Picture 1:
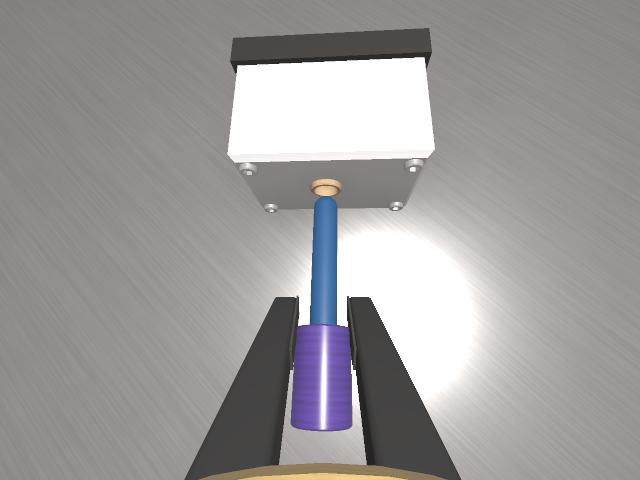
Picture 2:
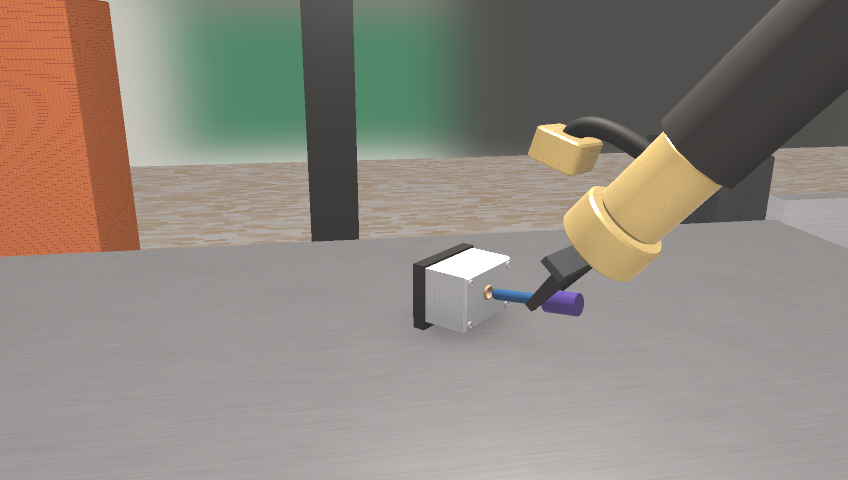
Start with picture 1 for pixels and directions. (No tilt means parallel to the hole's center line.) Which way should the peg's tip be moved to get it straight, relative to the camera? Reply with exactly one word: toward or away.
toward
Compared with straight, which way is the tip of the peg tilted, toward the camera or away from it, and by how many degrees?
Away from the camera, 7.2°
